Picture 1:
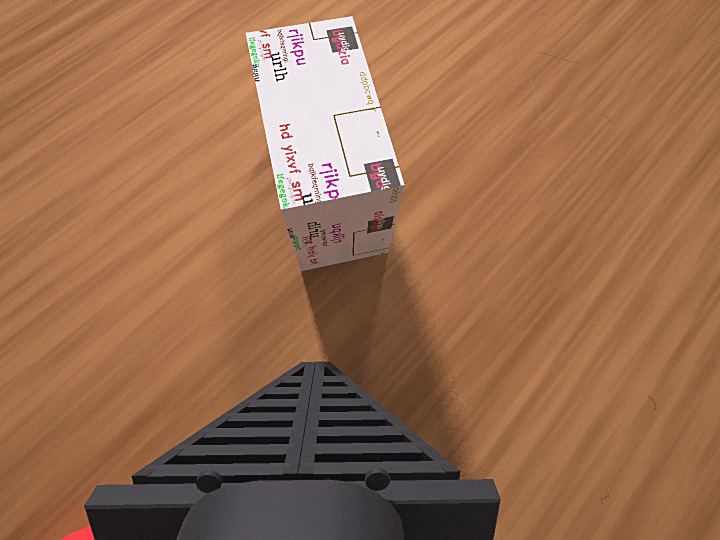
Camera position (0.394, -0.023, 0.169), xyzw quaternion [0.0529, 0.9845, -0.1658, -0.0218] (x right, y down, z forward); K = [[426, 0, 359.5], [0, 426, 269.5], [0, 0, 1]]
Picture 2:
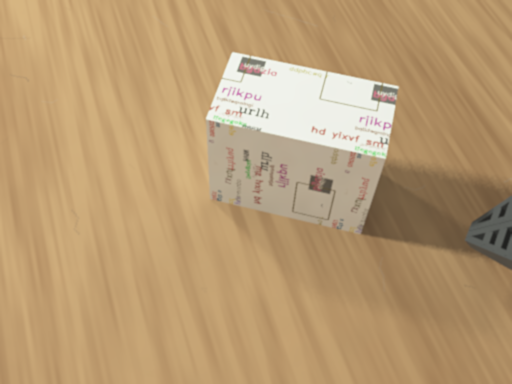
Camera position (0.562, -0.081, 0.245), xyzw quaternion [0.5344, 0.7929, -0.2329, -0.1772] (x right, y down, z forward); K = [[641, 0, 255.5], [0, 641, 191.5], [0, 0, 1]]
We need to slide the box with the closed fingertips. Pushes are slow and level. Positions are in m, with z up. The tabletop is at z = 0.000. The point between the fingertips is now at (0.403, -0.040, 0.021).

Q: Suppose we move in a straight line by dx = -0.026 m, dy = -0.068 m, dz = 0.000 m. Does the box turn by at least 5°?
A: Yes.

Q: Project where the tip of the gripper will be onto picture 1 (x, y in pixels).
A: (368, 185)

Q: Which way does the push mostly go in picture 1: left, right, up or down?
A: up

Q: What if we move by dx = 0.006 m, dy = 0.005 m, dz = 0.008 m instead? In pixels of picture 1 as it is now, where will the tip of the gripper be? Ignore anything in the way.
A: (295, 382)

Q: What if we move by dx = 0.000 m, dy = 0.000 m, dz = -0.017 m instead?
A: (319, 371)
